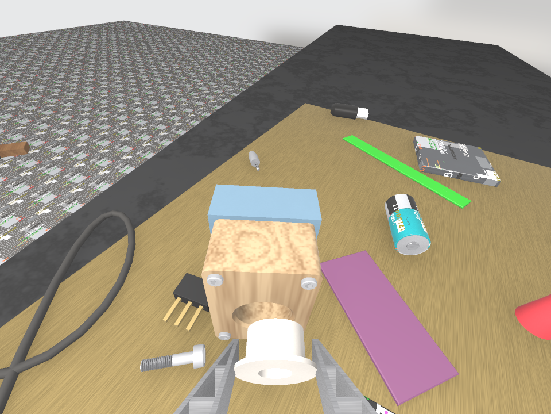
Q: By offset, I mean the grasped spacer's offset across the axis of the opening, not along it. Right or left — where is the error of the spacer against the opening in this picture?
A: Right
